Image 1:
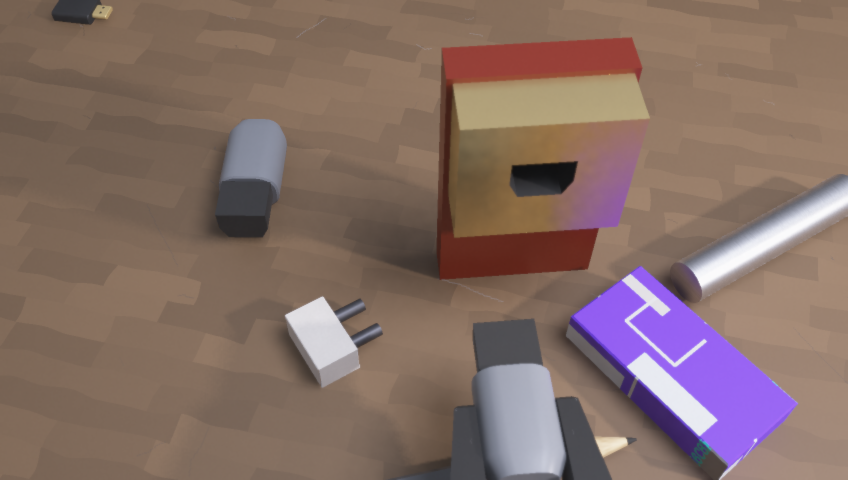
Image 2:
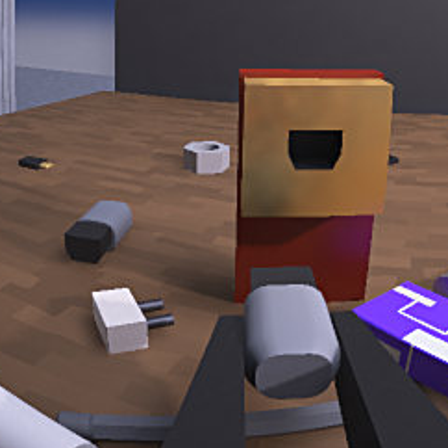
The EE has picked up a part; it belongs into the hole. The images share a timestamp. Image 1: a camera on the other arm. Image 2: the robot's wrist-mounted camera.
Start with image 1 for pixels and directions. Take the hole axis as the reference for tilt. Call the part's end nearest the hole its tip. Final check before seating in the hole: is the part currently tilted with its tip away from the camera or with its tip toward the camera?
It is tilted with its tip 5° away from the camera.
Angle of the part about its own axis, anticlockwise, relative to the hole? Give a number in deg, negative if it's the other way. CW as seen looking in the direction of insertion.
+1
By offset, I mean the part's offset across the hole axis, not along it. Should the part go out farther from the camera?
No
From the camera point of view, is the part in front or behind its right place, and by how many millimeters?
Behind, 35 mm
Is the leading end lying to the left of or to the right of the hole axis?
left
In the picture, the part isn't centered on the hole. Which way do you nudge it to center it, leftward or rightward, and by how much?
Rightward, 20 mm
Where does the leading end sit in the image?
[502, 333]
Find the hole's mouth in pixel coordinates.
[542, 179]
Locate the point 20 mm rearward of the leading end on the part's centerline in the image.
[511, 389]
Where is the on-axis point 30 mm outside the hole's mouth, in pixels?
[560, 262]
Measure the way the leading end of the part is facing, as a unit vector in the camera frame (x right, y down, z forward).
[-0.07, -0.75, 0.66]
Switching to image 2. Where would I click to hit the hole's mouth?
[315, 150]
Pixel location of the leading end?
[280, 286]
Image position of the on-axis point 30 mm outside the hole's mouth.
[329, 177]
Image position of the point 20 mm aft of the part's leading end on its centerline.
[284, 316]
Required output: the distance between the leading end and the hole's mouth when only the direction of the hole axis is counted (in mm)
29
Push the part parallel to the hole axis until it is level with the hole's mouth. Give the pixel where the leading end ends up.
[274, 246]
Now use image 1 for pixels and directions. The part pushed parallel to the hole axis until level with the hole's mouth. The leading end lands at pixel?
[490, 257]
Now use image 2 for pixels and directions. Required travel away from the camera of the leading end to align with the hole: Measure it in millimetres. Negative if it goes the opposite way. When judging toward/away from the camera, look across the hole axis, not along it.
-32
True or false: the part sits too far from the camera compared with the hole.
True
